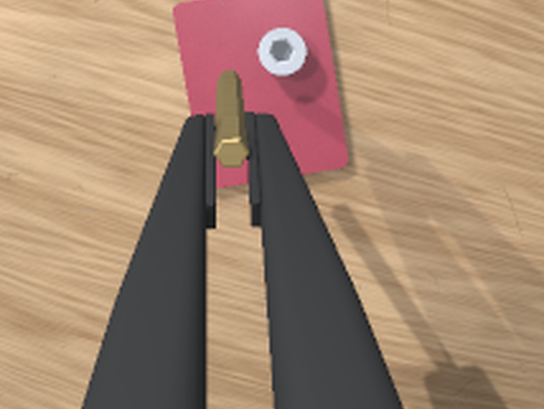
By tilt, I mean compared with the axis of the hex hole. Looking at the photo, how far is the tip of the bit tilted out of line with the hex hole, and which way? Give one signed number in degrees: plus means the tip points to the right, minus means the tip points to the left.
-5°
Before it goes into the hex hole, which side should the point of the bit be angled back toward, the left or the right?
It should be angled back toward the right.
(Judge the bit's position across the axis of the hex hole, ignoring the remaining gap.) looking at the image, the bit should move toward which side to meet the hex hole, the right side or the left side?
the right side
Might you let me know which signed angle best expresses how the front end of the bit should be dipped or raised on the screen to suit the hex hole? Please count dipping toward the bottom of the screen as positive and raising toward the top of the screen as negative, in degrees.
+10°
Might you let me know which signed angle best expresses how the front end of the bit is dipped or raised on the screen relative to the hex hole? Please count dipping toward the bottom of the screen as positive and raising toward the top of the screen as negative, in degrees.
-10°
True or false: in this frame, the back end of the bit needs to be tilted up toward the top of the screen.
True
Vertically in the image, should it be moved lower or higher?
Higher
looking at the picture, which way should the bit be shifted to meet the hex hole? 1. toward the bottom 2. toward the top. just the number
2
